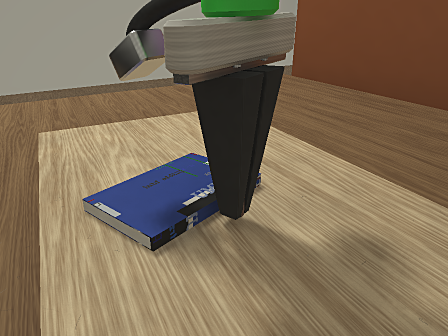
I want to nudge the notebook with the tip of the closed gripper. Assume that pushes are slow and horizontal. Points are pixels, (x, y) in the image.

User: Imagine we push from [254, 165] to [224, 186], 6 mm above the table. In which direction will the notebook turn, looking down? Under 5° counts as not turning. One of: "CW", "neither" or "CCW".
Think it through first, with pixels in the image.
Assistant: In the image, it goes mostly left.
The center of mass is at [176, 191].
The push's line passes below the center of mass.
Pushing left, below the center of mass, turns it clockwise.
Answer: CW
